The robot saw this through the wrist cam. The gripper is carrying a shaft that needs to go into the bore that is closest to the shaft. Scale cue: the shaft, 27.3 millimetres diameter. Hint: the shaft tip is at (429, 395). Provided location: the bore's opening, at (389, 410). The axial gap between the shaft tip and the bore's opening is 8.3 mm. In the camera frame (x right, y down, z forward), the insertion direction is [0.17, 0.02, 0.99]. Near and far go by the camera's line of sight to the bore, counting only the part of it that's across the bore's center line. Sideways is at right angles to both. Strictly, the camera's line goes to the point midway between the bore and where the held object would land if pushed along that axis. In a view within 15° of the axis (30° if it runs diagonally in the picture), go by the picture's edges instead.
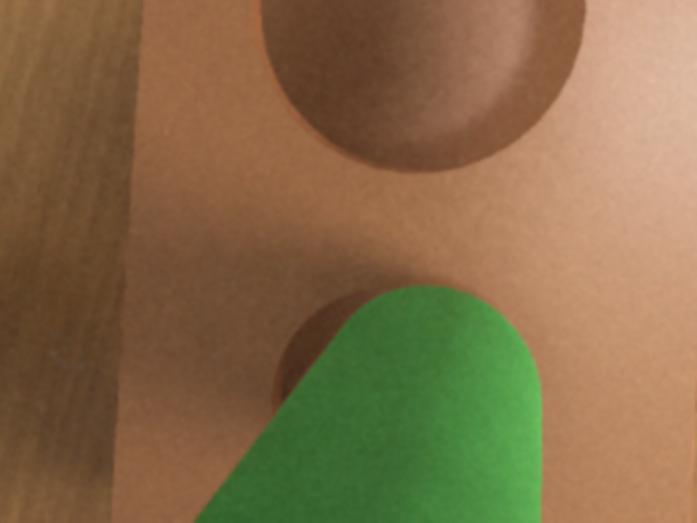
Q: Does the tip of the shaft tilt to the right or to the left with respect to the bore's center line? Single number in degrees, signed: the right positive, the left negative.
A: 0.0

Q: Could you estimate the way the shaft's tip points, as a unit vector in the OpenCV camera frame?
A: [0.17, 0.02, 0.99]

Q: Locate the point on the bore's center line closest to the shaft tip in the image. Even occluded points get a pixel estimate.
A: (379, 431)

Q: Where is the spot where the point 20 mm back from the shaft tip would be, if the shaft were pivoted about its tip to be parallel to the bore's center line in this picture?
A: (409, 454)

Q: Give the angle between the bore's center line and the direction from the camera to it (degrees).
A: 19.9 deg

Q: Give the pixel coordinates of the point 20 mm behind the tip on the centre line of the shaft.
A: (409, 454)

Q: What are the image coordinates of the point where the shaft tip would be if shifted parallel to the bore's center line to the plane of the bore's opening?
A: (436, 376)

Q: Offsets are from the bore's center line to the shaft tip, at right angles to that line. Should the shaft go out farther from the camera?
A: Yes

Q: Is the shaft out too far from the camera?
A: No

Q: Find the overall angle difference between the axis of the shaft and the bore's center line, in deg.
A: 0.0 deg
